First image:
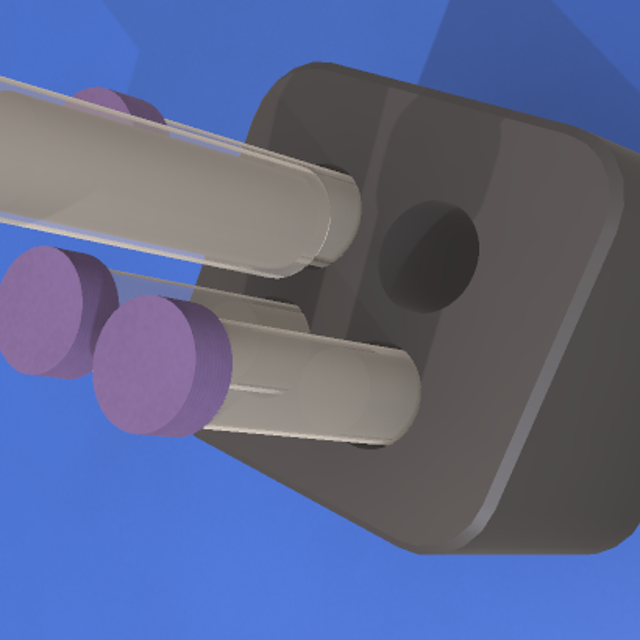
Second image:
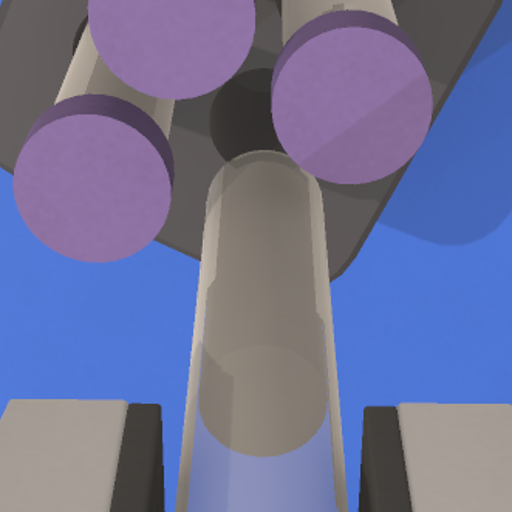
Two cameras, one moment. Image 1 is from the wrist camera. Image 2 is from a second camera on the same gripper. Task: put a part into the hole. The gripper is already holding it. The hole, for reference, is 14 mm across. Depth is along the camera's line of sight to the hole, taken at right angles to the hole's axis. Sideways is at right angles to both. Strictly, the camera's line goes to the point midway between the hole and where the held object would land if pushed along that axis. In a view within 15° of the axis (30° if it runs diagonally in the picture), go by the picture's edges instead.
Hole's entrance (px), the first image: (427, 257)
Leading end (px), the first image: (288, 223)
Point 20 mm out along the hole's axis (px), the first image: (332, 232)
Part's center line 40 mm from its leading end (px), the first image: (25, 156)
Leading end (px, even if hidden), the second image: (264, 202)
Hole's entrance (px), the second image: (264, 123)
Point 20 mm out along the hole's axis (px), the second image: (264, 182)
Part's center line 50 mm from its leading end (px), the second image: (262, 445)
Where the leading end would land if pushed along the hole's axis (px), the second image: (265, 118)
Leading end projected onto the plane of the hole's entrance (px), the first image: (422, 257)
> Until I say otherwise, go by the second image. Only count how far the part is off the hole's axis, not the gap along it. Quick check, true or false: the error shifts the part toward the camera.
True
